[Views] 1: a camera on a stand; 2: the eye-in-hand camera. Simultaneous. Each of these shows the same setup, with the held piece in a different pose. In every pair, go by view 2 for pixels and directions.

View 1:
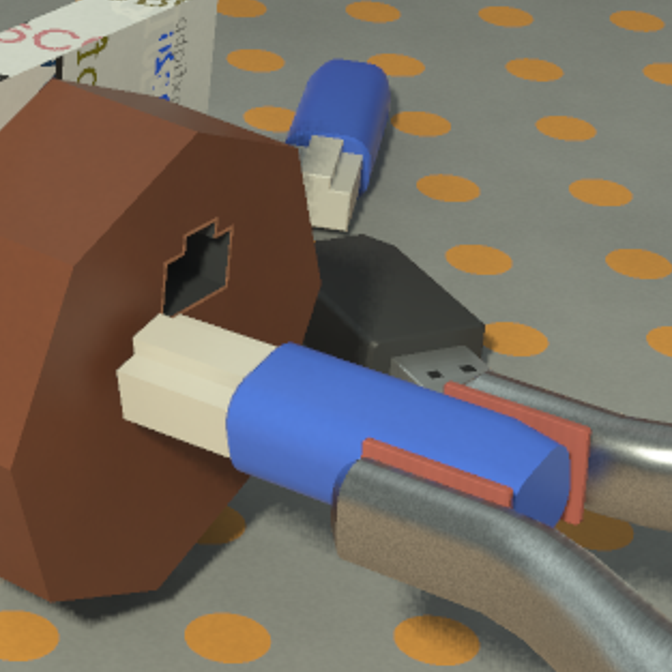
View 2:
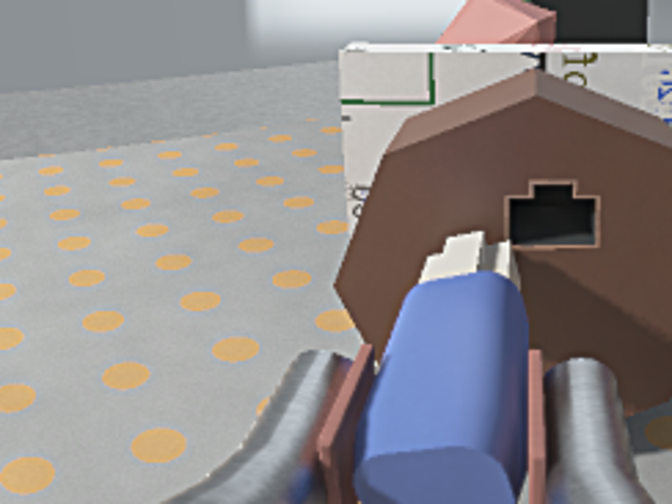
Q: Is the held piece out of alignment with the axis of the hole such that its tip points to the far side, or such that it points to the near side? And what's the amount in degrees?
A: far side, 4 deg

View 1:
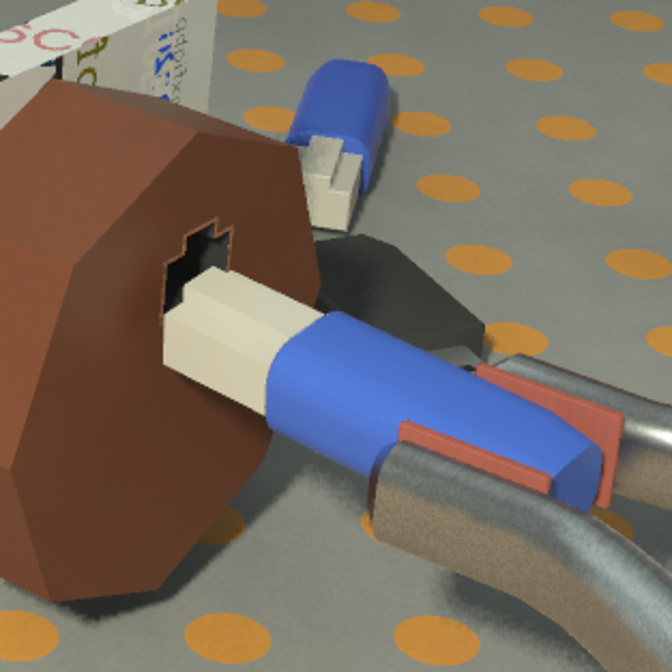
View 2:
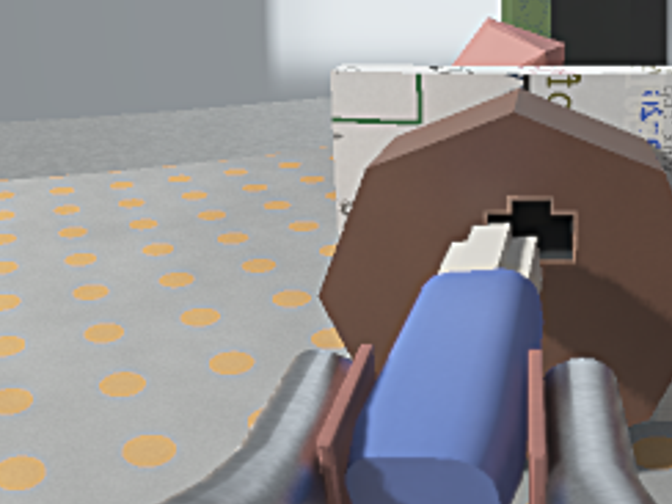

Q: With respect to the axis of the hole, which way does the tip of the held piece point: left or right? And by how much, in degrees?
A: right, 3 deg

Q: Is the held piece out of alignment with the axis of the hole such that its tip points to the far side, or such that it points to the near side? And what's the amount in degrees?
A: near side, 2 deg
